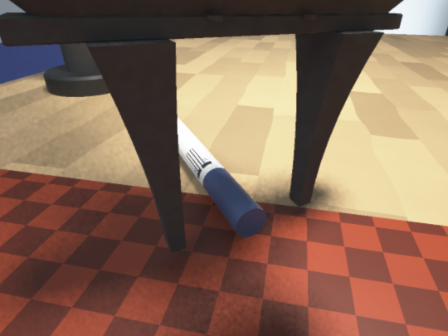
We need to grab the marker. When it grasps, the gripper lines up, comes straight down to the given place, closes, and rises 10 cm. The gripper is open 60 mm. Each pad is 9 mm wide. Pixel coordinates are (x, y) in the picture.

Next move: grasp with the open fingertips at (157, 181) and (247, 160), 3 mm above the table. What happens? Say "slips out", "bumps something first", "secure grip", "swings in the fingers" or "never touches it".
secure grip
